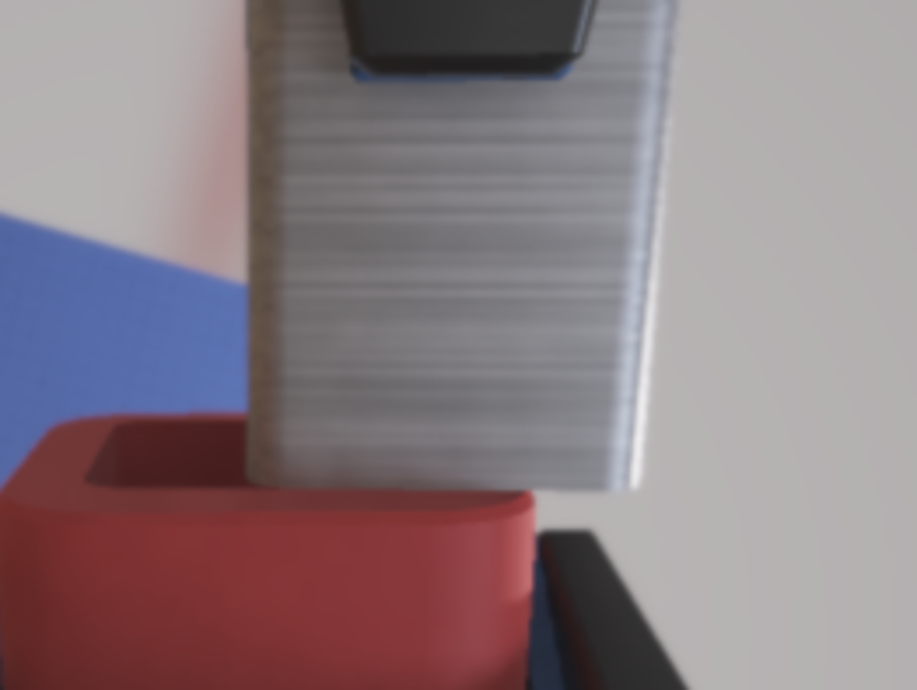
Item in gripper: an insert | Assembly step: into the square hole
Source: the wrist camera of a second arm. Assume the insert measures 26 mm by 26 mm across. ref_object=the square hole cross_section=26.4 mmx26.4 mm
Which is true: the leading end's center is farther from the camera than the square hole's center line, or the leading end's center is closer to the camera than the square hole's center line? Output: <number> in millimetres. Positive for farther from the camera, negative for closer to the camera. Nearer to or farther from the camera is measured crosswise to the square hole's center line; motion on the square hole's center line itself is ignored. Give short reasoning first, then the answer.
Leading end at (431, 444), square hole at (275, 449)
Gap along the axis ≈ 0.7 mm
Pushed straight in, it lands at (430, 454)
Its miss has a component of 2.8 px closer to the camera
Scale that way ≈ 2.59 px/mm
Offset = 2.8 / 2.59 = 1.1 mm
Answer: -1.1

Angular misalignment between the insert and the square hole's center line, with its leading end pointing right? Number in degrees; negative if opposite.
0

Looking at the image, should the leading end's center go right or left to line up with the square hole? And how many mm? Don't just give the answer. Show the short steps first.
Leading end at (431, 444), square hole at (275, 449)
Gap along the axis ≈ 0.7 mm
Pushed straight in, it lands at (430, 454)
Its miss has a component of 155.1 px right
Scale that way ≈ 13.49 px/mm
Offset = 155.1 / 13.49 = 11.5 mm
Answer: 11.5 mm left

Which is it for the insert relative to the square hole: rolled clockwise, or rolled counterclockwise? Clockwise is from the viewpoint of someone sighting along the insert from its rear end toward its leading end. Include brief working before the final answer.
Across its leading end, its midline runs from (254, 442) to (609, 446)
Matched to the square hole, that would run from (254, 444) to (608, 444)
So it's rolled about 3° clockwise
Answer: Clockwise

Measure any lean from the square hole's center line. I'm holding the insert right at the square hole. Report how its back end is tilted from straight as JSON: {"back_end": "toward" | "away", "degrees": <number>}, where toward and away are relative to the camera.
{"back_end": "toward", "degrees": 2}

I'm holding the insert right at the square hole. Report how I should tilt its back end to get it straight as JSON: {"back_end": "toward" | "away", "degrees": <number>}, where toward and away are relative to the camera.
{"back_end": "away", "degrees": 2}

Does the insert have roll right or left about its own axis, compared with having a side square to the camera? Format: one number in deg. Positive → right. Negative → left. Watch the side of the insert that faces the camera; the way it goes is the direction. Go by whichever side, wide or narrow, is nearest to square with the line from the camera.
4

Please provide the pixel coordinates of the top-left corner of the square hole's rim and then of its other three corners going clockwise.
(117, 420), (433, 419), (476, 487), (77, 488)

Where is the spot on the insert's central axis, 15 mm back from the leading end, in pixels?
(440, 233)

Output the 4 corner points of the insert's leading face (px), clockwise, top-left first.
(263, 407), (581, 410), (645, 492), (244, 487)

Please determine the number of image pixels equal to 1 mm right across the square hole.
13.3

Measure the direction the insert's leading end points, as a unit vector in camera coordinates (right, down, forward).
[0.00, 0.94, 0.35]
